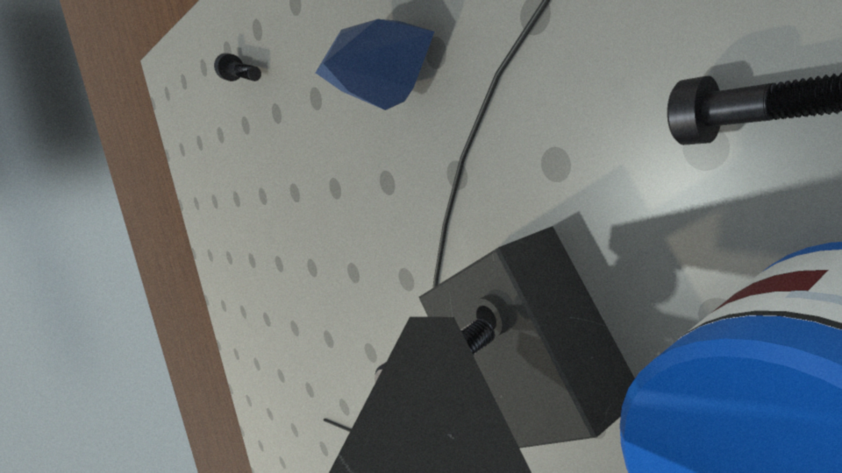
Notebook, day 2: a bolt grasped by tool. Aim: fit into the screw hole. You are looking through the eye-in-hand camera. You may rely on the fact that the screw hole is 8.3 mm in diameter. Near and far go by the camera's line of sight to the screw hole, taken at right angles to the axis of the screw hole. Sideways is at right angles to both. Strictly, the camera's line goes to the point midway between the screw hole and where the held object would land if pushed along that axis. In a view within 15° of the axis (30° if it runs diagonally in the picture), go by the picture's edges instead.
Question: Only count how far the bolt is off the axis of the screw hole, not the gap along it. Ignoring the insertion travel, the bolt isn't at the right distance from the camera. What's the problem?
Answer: It's too close to the camera.

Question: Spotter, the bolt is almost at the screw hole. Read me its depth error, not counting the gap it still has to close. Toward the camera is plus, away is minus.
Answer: +3.2 mm

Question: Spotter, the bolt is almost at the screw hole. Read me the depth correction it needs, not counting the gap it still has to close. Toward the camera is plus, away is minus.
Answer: -3.2 mm

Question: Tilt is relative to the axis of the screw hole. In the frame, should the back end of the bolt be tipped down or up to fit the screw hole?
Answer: up

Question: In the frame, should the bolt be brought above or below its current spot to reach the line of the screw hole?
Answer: Above

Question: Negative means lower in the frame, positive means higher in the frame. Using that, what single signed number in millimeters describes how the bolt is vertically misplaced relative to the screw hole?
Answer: -2.9 mm
